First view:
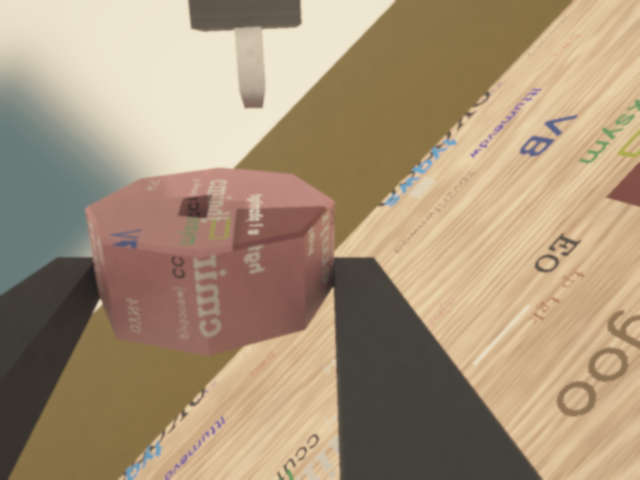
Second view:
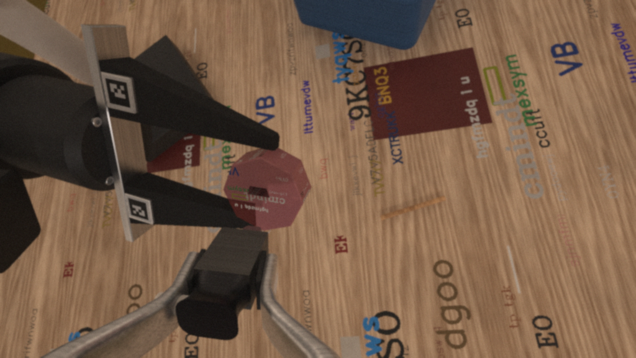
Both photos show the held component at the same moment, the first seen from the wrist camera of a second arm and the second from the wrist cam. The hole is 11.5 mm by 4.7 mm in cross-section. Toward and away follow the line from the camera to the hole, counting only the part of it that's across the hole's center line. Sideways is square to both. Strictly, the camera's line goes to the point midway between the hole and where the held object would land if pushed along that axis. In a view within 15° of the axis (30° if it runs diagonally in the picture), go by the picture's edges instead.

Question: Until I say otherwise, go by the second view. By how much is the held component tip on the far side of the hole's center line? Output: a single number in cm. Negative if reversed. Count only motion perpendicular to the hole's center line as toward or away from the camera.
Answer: 0.64
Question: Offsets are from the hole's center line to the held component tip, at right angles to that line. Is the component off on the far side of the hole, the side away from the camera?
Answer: Yes
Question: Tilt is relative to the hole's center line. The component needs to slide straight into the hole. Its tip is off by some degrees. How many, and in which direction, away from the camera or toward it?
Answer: 5.0 degrees, away from the camera.
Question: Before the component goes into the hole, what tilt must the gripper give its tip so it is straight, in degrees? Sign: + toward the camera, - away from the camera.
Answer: +5.0°
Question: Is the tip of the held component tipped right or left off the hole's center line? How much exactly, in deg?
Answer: 4.5° left
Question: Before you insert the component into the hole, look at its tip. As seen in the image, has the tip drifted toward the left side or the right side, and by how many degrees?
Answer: The left side, 4.5 degrees
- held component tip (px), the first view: (254, 106)
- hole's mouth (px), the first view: (194, 206)
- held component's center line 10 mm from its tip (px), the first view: (249, 40)
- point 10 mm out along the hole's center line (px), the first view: (189, 145)
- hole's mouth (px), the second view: (258, 191)
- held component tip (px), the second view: (254, 228)
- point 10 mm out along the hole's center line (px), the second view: (249, 202)
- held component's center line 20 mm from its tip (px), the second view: (239, 258)
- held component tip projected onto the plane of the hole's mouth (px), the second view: (266, 211)
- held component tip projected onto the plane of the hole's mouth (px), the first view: (258, 195)
